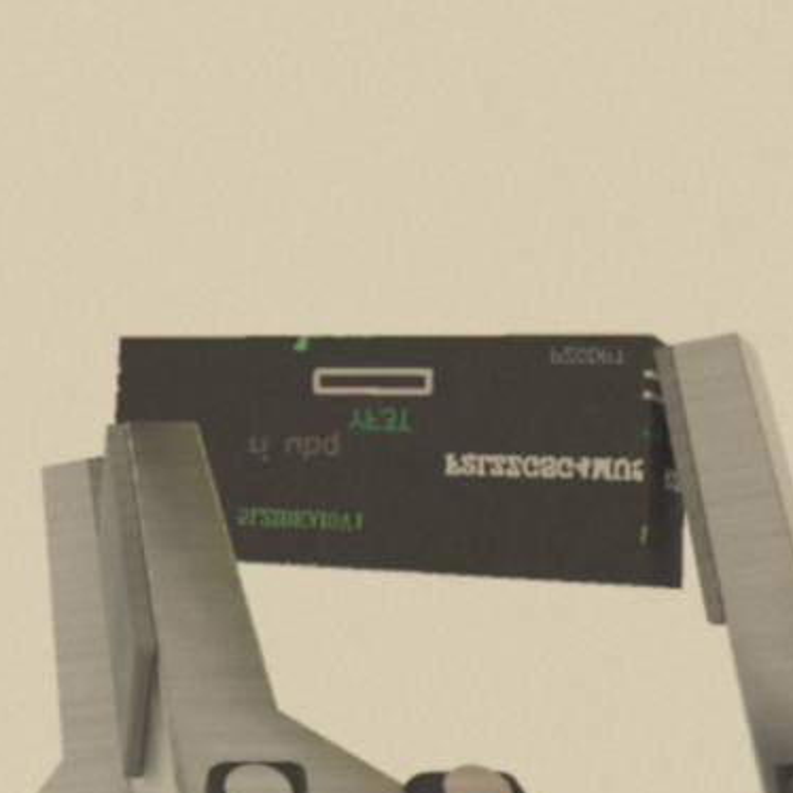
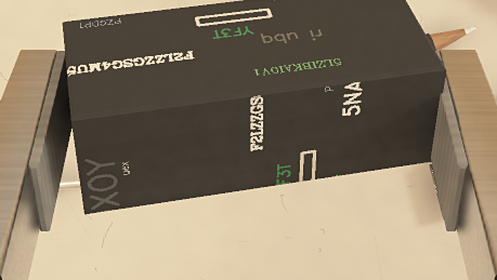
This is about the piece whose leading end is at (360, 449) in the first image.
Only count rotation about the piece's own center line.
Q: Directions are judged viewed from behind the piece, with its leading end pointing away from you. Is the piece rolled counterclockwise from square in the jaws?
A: yes
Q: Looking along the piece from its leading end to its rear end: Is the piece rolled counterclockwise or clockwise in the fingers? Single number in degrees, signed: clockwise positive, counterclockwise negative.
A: 12
